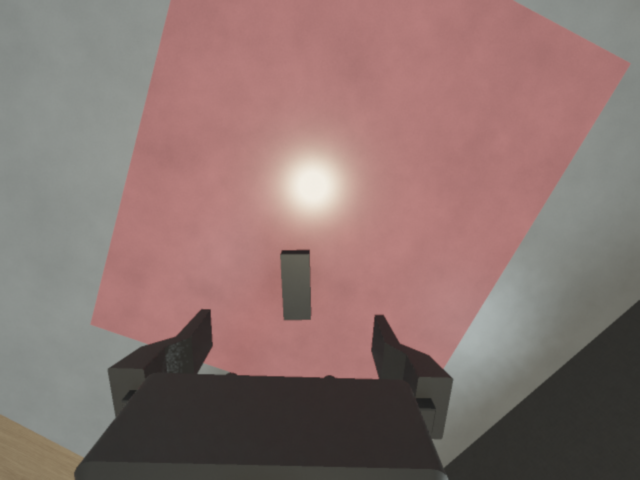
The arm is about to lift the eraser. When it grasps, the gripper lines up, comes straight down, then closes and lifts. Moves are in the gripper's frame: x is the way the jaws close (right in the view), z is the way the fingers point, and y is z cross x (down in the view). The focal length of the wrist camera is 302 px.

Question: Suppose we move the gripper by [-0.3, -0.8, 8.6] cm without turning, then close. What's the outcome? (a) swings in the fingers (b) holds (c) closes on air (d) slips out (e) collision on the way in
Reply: b

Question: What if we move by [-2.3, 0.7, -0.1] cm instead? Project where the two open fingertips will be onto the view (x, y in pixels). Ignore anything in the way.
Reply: [169, 338] and [329, 343]

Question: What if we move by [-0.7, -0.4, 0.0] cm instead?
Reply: [198, 320] and [360, 325]

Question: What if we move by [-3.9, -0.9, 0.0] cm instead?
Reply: [136, 311] and [301, 316]

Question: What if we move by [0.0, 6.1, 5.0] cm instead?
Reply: [238, 363] and [354, 367]
